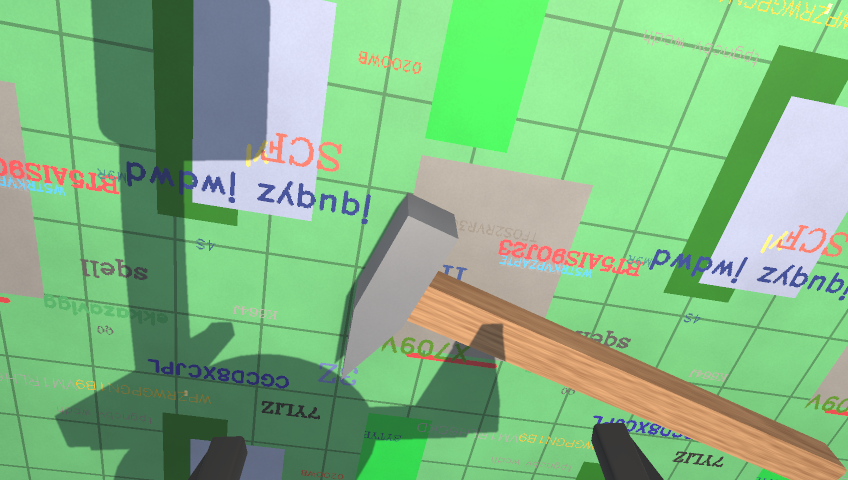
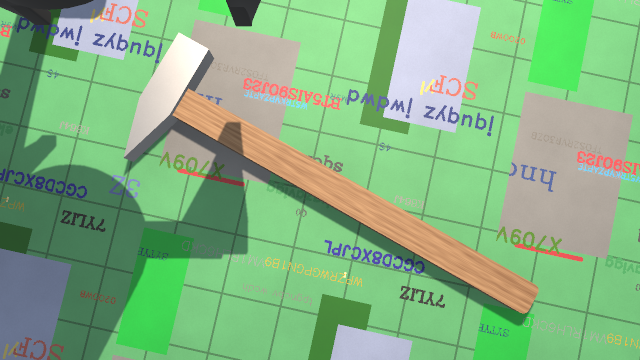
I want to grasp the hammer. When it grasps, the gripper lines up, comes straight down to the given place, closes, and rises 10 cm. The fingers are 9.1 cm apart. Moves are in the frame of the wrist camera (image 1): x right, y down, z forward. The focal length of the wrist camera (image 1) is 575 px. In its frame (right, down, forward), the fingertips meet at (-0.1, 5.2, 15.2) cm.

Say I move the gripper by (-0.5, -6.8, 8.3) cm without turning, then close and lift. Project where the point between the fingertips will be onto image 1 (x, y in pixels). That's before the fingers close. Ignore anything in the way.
(410, 201)

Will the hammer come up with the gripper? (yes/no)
no
